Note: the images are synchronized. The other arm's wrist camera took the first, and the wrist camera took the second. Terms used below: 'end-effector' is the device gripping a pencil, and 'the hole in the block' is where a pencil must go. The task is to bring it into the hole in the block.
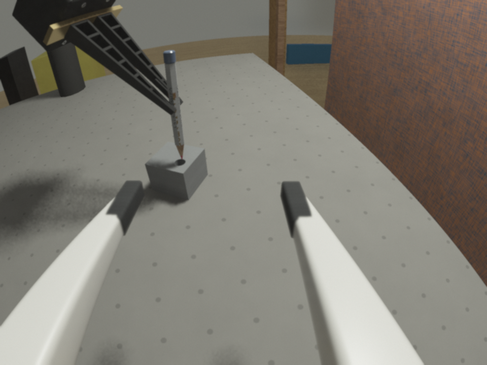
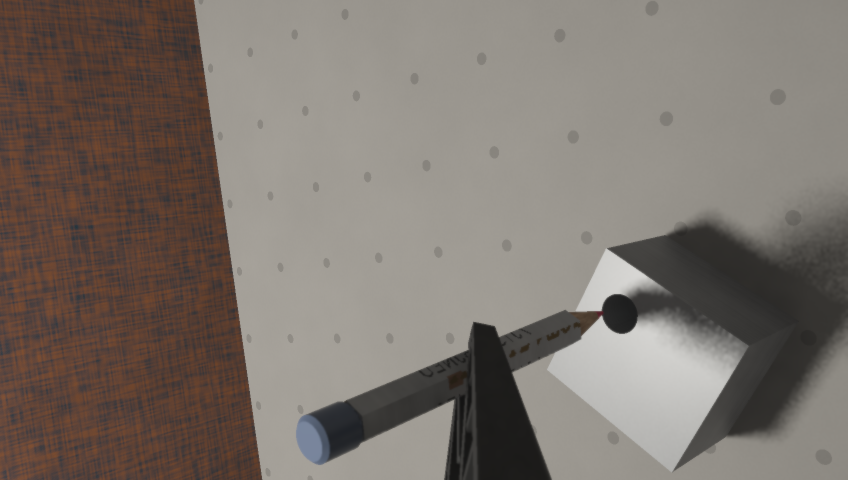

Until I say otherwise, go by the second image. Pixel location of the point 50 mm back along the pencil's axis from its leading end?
(487, 362)
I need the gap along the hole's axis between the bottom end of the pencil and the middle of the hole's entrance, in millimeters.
4.5 mm
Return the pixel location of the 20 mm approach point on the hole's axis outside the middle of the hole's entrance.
(580, 327)
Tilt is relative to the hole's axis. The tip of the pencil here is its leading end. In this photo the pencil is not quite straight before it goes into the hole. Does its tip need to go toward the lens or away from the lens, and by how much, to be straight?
Away from the lens, 3°
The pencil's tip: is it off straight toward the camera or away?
Toward, by 3°.
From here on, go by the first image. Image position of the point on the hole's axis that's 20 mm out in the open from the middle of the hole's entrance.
(176, 145)
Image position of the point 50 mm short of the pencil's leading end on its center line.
(175, 111)
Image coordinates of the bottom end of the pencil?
(182, 158)
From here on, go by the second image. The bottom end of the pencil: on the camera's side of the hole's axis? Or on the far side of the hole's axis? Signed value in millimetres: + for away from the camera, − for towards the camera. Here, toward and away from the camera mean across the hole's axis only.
2.3
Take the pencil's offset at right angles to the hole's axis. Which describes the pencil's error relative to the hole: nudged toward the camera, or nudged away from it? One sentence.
It's nudged away from the camera.
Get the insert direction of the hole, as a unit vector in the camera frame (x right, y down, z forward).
[0.68, -0.11, 0.72]
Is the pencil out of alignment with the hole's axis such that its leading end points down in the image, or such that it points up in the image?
up
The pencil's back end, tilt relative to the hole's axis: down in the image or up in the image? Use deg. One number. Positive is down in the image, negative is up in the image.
3
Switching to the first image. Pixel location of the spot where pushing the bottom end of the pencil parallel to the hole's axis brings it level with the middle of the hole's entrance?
(182, 162)
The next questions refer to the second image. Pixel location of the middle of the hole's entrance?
(619, 313)
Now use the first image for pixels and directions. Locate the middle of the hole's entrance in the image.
(179, 162)
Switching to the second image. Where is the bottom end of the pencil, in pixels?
(602, 312)
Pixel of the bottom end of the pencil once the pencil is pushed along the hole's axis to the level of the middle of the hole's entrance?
(610, 309)
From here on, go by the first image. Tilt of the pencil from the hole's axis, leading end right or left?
left
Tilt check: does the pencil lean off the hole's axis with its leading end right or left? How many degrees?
left, 2 degrees
